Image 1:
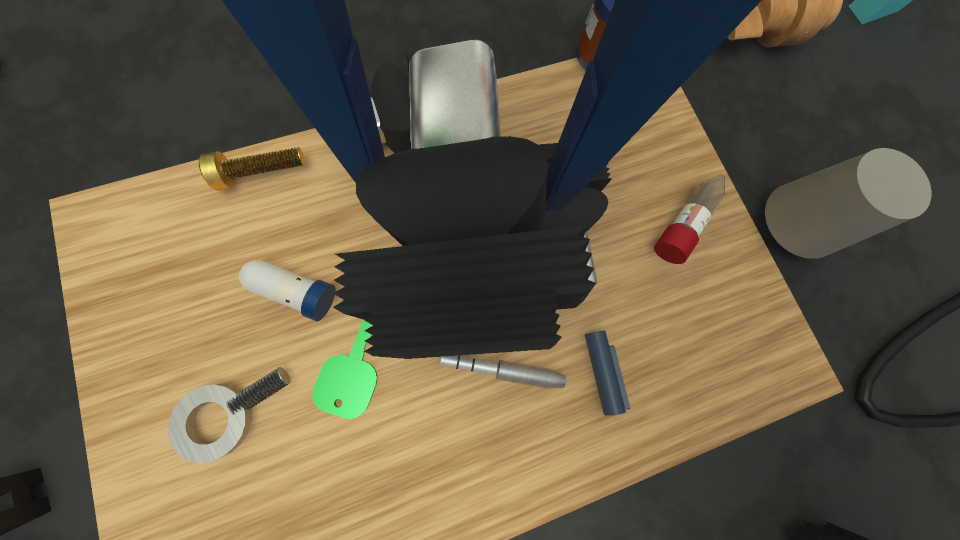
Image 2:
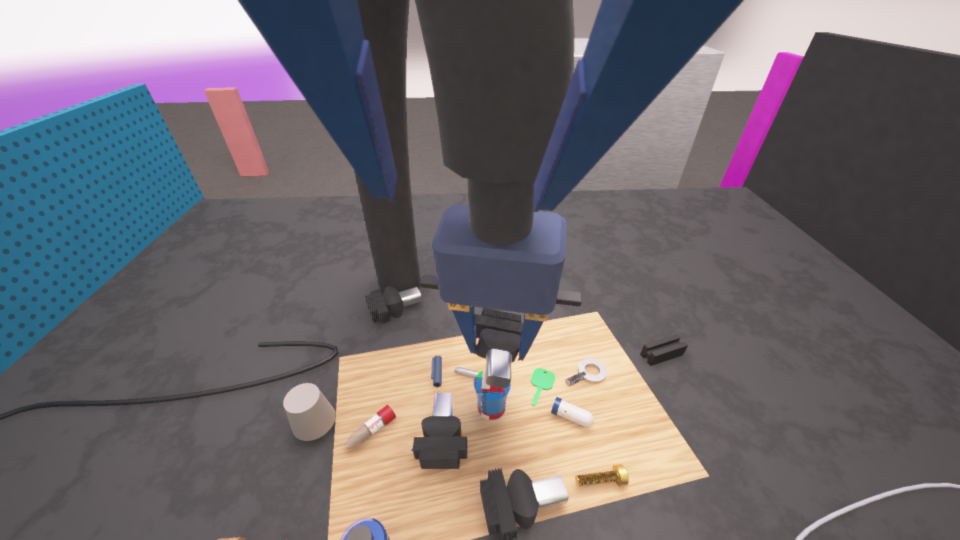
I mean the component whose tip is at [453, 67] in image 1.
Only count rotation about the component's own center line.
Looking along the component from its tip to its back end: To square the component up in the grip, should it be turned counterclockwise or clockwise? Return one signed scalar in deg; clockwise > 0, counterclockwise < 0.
-12.1
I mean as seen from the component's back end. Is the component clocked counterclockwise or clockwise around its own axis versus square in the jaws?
counterclockwise
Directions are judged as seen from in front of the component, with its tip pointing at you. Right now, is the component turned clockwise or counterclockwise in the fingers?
clockwise
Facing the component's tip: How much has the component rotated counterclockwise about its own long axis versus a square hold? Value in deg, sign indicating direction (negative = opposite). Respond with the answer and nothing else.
-12.1
